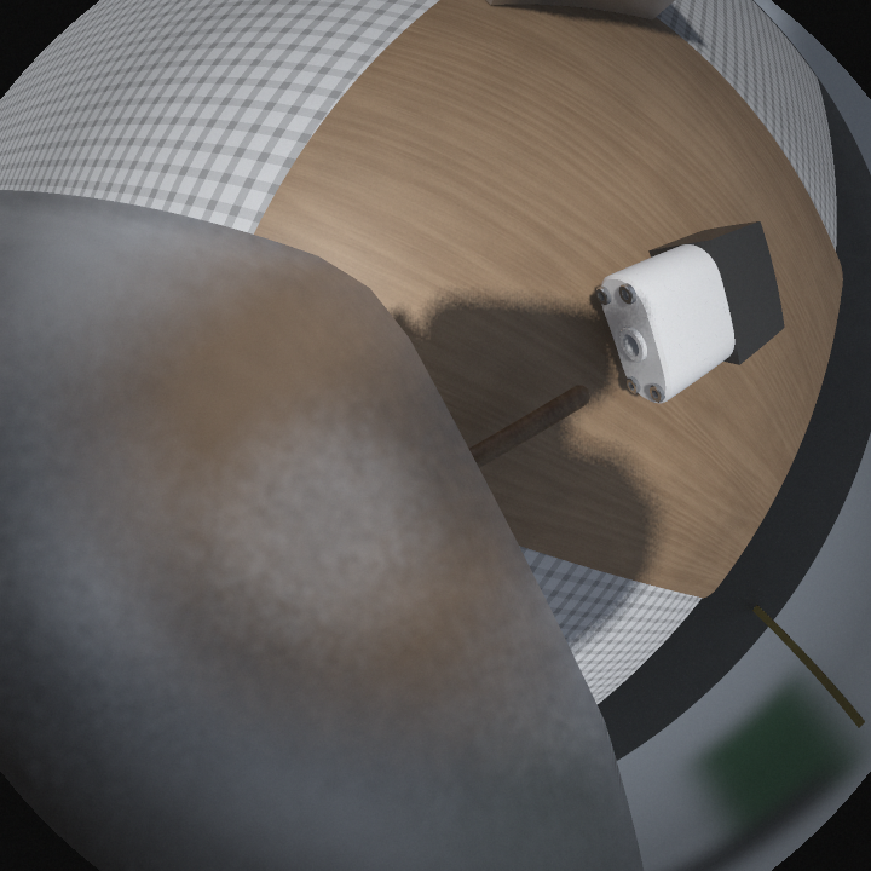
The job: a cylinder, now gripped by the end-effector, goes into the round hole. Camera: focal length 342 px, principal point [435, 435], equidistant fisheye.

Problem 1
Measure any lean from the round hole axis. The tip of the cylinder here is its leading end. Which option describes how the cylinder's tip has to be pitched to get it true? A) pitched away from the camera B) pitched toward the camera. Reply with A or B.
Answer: A
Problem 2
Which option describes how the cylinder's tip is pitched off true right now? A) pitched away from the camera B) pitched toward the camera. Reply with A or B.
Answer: B
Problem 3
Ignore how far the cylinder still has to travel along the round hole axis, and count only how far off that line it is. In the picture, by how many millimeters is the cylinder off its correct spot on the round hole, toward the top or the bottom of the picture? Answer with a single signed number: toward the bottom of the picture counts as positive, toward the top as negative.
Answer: +5.3 mm
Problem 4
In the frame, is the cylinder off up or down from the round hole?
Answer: down
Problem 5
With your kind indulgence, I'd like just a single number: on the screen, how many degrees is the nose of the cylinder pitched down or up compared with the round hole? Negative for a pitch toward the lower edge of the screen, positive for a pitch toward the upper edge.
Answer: +2°
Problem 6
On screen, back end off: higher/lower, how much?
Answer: Lower, 2°
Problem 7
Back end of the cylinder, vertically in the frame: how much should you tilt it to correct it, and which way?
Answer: 2°, up
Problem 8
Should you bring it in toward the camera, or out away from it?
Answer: In toward the camera
